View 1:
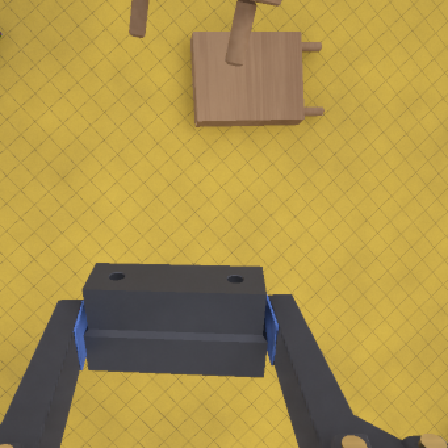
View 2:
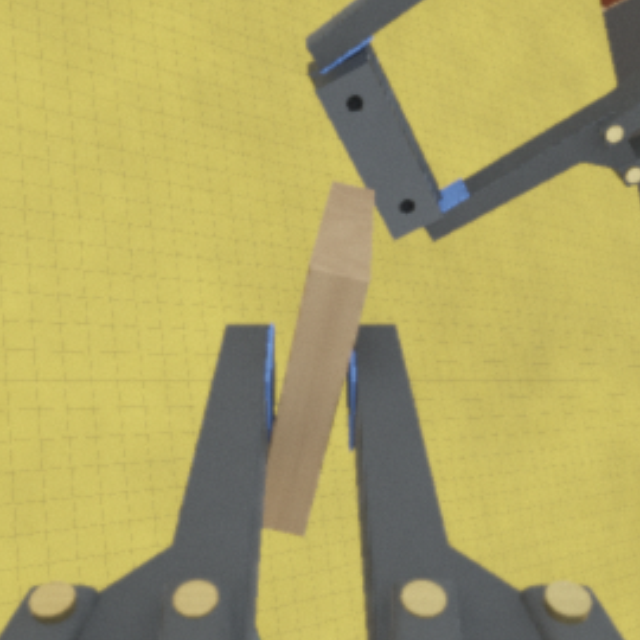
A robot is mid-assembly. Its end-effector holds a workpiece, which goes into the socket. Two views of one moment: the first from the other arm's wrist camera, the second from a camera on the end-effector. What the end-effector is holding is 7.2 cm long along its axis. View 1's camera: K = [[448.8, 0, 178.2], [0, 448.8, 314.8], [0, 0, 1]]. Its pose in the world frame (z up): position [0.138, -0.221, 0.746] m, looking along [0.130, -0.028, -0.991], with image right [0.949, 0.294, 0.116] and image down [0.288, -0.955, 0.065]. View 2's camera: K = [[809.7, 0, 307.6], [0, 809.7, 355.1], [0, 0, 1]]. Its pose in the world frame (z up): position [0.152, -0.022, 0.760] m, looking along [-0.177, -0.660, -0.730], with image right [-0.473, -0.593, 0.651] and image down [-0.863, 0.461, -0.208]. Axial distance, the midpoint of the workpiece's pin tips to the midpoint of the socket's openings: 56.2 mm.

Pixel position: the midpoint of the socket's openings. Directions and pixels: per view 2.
[381, 157]

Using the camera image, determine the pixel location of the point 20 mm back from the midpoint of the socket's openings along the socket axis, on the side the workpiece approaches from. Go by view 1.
[173, 211]

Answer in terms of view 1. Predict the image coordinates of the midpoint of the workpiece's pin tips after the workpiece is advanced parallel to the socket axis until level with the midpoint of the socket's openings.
[184, 252]

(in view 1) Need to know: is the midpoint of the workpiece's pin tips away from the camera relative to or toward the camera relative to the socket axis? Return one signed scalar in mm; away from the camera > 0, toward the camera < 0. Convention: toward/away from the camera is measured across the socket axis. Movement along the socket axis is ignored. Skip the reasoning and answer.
16

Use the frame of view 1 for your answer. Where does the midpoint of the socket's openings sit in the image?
[175, 277]

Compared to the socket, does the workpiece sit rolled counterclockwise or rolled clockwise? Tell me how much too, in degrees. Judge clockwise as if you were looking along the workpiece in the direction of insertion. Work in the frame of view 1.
Clockwise, 40 deg

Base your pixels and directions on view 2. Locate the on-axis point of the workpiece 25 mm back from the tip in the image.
[326, 306]

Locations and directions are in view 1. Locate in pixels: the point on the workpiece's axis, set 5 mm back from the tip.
[185, 26]

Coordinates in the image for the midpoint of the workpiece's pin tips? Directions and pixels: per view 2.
[332, 269]

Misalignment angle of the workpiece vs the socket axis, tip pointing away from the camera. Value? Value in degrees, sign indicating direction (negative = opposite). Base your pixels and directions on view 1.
2

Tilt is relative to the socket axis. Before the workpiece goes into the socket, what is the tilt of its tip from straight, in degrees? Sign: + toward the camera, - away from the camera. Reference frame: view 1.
-2°

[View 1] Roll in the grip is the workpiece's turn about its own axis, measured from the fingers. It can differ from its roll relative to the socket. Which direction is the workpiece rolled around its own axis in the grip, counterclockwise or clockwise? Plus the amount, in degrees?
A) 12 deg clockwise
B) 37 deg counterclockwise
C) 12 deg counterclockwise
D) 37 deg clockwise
A

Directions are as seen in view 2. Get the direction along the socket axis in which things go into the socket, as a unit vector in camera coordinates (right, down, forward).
[0.00, -0.55, 0.83]

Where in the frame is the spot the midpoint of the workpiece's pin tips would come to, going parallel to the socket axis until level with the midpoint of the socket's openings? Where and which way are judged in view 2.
[328, 179]

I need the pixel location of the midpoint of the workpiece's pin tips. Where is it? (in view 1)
[181, 49]

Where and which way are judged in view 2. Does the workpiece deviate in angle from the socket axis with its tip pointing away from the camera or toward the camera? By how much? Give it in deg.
Away, 11 deg
